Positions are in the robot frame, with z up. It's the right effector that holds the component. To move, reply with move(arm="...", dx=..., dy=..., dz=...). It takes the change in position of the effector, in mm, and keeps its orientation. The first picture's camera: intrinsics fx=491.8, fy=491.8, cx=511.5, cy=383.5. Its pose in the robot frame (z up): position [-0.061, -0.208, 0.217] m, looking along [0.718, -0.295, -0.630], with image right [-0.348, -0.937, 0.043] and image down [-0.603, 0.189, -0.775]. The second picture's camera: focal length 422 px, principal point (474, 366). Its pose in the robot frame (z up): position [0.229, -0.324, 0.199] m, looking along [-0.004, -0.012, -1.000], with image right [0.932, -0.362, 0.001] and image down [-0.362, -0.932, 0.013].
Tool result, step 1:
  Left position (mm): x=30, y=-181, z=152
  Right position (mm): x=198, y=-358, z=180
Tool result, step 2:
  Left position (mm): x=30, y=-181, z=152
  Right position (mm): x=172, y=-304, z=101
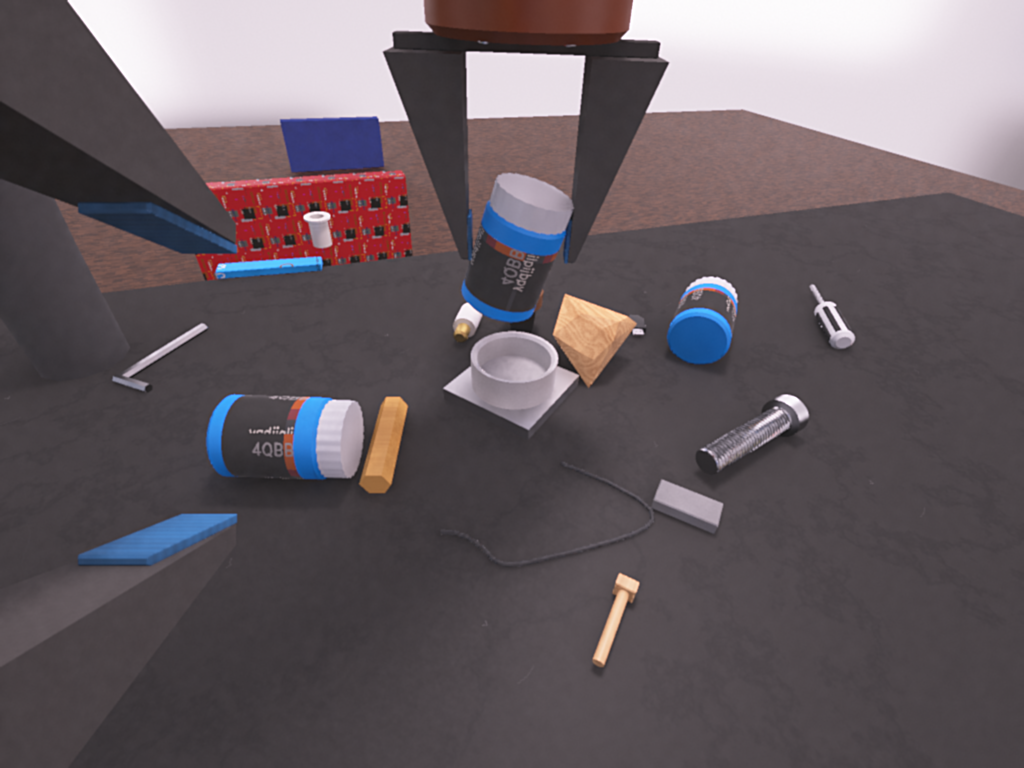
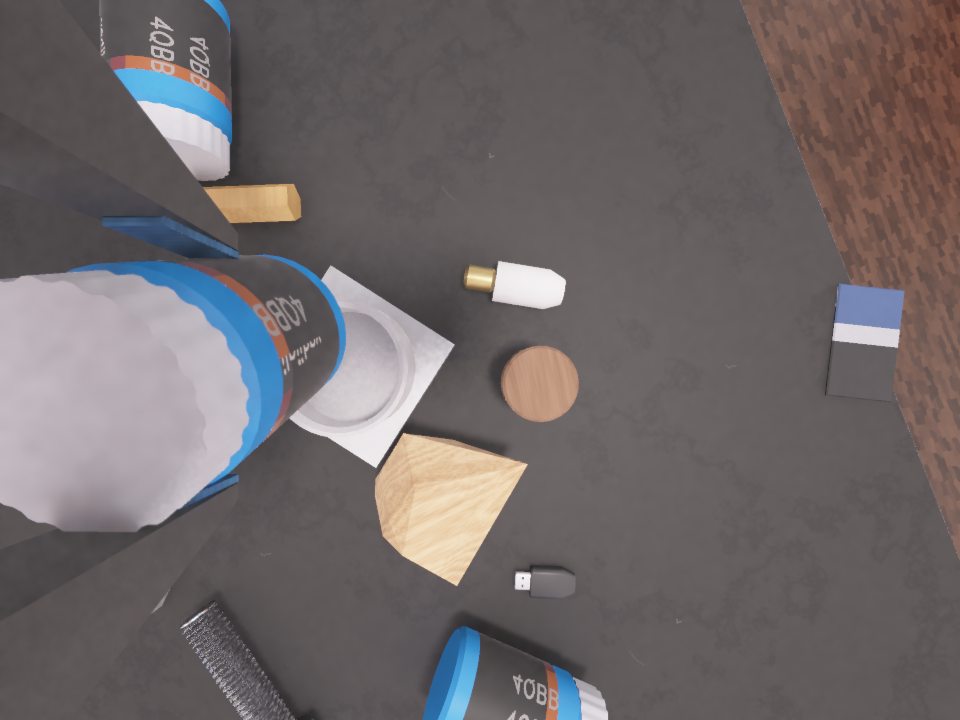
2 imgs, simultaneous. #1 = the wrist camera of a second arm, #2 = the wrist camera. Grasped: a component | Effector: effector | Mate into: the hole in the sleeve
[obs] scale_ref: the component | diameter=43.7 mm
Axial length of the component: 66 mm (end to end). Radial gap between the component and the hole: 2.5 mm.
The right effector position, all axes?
x=172, y=-304, z=101
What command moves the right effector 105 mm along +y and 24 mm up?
move(arm="right", dx=0, dy=105, dz=24)
